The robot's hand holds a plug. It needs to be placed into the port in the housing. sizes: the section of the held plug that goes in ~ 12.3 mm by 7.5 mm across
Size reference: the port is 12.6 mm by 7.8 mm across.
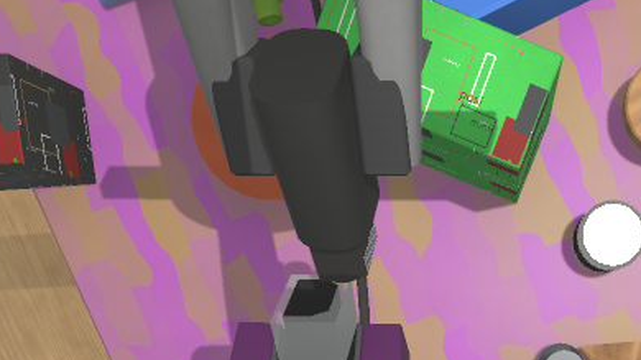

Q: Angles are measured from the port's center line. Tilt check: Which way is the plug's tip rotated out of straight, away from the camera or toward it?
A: The tip is rotated 18° away from the camera.
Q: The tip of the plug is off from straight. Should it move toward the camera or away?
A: toward
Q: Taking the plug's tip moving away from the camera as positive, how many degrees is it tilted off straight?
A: 18°
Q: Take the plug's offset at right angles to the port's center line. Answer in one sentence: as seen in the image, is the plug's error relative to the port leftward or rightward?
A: Its error is rightward.
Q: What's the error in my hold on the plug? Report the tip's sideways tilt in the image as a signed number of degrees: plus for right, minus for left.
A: 6°
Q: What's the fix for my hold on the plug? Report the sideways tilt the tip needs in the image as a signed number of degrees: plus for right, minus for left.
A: -6°
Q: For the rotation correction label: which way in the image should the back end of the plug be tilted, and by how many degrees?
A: Right, 6°
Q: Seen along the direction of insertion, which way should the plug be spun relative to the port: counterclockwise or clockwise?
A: It should be spun counterclockwise.
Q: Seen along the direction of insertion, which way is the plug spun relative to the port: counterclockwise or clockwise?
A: It's spun clockwise.
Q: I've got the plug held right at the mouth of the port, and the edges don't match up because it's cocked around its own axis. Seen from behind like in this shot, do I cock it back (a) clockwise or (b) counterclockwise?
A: b
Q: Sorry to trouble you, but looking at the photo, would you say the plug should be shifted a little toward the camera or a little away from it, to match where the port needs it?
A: away
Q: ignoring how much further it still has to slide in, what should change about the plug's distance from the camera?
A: make it farther
